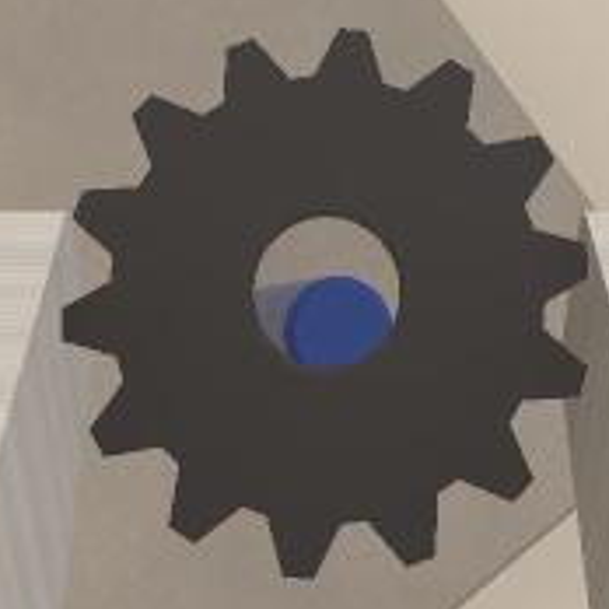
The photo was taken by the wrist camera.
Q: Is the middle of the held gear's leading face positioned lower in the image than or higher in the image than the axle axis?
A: higher
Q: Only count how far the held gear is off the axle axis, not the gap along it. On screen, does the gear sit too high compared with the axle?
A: Yes
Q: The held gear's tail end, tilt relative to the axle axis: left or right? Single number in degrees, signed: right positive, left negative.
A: -7
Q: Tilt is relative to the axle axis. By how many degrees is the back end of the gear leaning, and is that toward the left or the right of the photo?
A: 7°, toward the left.
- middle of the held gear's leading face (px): (326, 291)
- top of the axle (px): (340, 332)
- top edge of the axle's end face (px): (340, 285)
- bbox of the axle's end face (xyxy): [295, 285, 385, 380]
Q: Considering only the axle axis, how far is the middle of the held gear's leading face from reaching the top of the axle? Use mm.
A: Hard to tell from nearly end-on: probably 1 to 12 mm. A look from the side would help.
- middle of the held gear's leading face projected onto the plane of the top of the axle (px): (322, 291)
